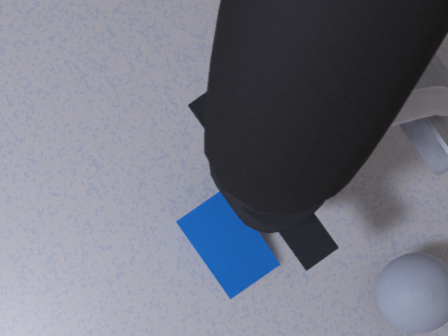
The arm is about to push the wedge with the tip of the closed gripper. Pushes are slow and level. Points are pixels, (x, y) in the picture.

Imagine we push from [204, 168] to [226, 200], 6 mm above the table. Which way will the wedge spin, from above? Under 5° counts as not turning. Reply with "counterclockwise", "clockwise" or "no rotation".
clockwise
